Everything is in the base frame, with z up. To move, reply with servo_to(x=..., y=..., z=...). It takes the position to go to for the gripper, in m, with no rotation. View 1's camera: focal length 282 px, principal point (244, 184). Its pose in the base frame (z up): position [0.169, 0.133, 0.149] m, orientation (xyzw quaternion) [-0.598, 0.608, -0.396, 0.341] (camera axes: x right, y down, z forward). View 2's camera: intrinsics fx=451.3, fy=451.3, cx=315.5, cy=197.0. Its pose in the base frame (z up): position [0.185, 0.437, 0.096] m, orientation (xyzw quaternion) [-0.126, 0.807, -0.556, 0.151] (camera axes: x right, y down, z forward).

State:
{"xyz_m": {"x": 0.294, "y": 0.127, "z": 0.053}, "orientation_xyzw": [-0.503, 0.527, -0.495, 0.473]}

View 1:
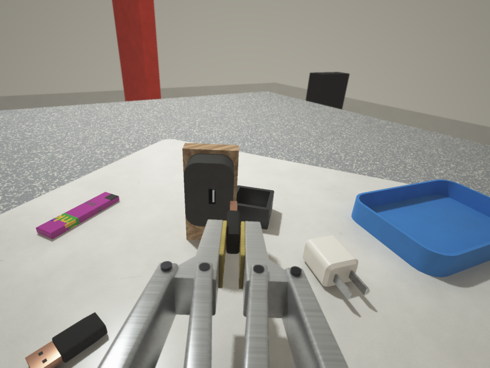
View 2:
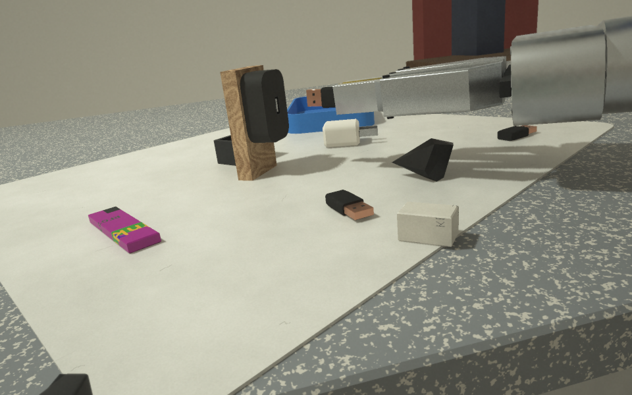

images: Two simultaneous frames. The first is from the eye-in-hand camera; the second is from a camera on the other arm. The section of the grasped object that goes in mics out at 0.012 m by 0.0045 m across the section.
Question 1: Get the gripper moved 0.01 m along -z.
servo_to(x=0.294, y=0.127, z=0.043)
